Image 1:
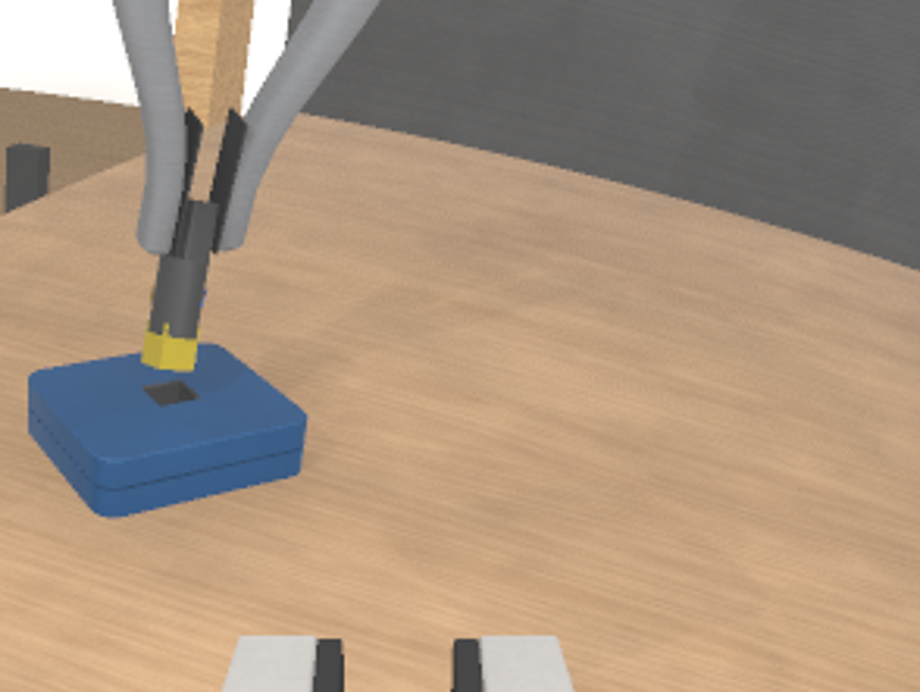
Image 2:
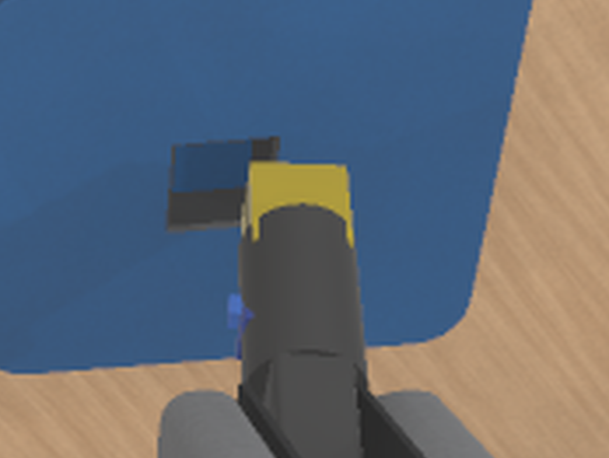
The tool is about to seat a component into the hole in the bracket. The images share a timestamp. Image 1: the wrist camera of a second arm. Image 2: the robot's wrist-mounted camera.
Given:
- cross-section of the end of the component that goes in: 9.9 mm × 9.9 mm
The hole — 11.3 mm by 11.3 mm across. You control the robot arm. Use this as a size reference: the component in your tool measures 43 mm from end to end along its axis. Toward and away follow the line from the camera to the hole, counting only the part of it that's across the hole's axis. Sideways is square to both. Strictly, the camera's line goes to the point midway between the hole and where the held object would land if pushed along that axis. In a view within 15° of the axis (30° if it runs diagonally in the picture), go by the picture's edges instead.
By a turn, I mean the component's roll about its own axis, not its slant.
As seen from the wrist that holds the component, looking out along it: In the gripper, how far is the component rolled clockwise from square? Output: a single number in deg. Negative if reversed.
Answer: -8.0
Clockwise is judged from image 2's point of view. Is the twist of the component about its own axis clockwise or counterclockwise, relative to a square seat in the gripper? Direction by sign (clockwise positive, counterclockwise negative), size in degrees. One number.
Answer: -8.0
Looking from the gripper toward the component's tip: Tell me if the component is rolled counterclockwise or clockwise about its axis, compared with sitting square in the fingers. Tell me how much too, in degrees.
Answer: 8.0° counterclockwise
